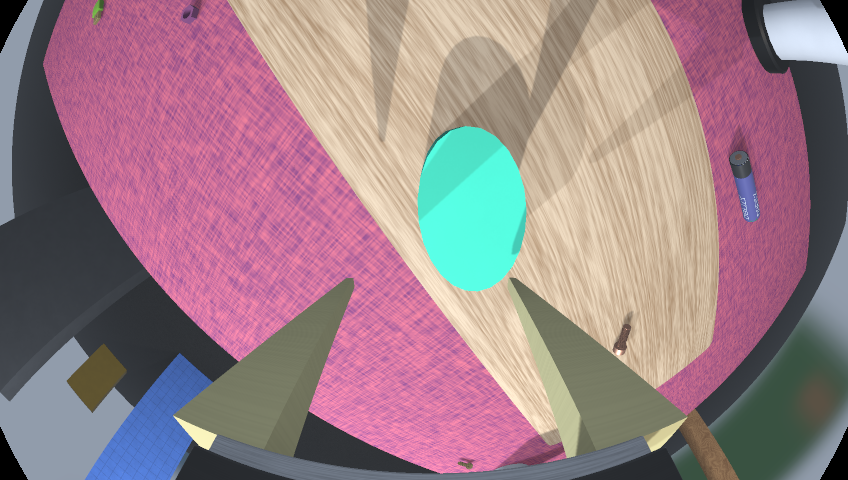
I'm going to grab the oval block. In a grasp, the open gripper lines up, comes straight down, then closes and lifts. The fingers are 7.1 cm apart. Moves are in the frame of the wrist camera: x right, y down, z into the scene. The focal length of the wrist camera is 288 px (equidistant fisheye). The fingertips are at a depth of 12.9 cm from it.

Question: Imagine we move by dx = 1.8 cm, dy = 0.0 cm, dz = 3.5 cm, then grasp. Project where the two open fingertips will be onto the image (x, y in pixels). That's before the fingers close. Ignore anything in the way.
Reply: (398, 273) and (519, 272)

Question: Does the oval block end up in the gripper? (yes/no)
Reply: no

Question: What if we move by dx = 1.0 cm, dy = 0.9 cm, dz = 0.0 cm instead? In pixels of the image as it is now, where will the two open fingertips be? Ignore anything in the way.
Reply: (374, 302) and (526, 300)

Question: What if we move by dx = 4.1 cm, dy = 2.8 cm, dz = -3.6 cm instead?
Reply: (447, 375) and (619, 356)
